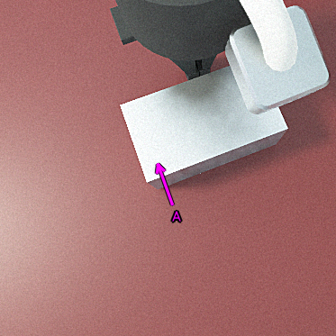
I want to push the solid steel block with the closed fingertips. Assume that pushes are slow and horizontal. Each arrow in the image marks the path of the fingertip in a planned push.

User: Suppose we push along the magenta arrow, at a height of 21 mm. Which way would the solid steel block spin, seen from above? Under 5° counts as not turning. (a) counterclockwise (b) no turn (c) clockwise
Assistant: c
